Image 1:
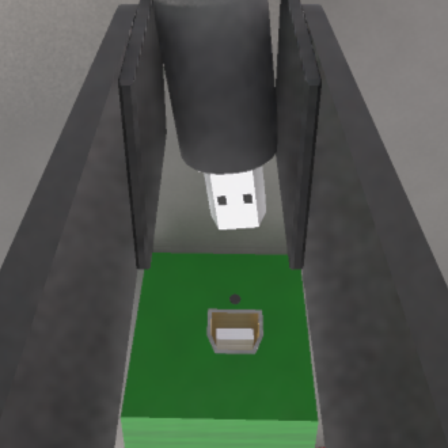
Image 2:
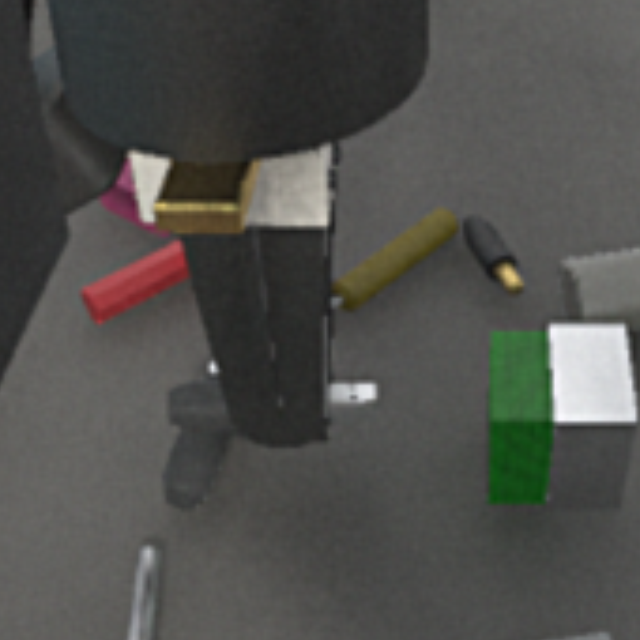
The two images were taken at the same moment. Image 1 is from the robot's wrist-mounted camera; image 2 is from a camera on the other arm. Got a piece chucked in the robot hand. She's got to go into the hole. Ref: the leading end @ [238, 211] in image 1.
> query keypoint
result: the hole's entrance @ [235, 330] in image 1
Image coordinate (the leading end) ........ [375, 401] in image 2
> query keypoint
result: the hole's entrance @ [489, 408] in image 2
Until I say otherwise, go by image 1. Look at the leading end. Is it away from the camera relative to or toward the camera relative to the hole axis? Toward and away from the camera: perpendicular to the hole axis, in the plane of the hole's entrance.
toward
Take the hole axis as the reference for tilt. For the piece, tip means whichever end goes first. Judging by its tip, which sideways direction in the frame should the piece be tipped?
Left
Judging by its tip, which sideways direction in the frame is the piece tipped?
Right
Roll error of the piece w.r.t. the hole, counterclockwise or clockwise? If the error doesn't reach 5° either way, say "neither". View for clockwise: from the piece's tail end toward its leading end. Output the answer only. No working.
neither
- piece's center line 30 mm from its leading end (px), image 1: [214, 29]
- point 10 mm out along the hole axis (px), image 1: [235, 291]
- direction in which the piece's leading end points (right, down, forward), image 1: [0.11, 0.83, 0.55]
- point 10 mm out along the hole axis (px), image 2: [450, 408]
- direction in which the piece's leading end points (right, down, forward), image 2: [0.99, -0.03, 0.12]
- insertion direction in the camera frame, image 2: [1.00, 0.02, 0.01]
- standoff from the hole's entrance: 29.3 mm
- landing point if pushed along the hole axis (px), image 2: [489, 403]
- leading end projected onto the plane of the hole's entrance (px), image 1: [236, 340]
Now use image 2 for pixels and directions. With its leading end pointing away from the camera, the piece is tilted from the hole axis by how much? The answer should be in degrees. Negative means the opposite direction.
6
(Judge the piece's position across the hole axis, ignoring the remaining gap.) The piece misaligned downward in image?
No
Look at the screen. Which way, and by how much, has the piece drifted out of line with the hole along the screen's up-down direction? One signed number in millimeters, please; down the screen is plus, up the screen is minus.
-1.3 mm
